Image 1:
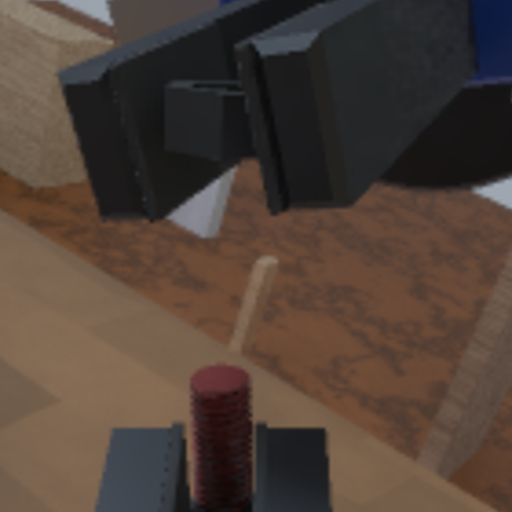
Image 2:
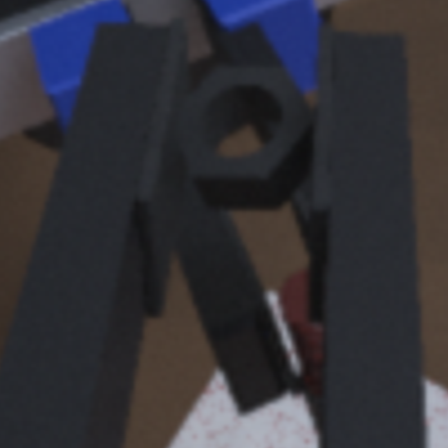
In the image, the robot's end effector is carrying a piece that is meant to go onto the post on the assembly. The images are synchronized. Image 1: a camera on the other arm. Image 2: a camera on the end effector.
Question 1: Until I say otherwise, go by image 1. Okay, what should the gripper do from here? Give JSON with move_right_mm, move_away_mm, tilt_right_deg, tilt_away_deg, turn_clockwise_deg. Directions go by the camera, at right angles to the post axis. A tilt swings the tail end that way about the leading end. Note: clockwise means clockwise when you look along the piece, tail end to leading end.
{"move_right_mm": -1.3, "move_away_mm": -0.3, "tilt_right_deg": -4, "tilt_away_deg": -5, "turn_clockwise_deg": 0}
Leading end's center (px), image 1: (225, 150)
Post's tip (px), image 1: (220, 377)
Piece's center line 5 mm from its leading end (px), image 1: (227, 104)
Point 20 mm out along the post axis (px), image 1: (215, 225)
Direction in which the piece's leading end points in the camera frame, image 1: [-0.06, 0.93, 0.36]
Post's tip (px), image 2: (309, 295)
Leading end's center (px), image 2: (255, 155)
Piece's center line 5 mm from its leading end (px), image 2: (244, 129)
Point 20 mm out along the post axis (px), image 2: (280, 197)
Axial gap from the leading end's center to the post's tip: 28.7 mm
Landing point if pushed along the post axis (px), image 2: (300, 302)
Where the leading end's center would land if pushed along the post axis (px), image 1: (230, 376)
